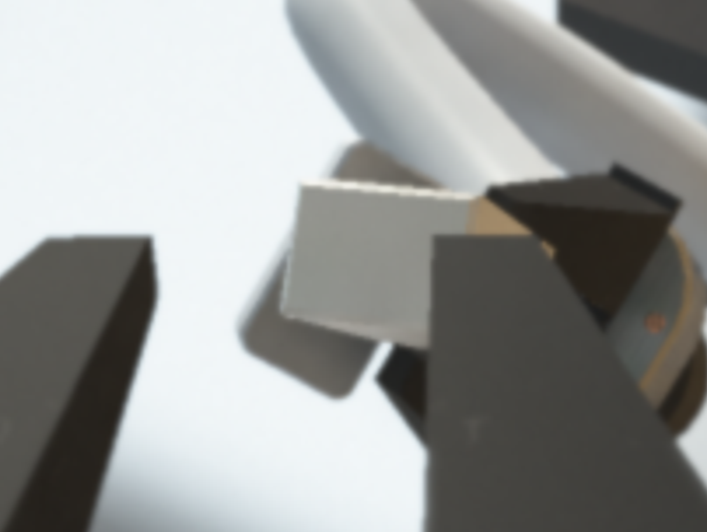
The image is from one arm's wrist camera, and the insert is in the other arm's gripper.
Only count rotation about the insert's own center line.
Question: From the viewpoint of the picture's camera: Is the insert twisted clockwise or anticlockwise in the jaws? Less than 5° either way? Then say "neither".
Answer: Anticlockwise
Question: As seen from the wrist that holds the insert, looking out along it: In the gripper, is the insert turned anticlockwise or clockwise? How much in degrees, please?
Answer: Clockwise, 24.2°
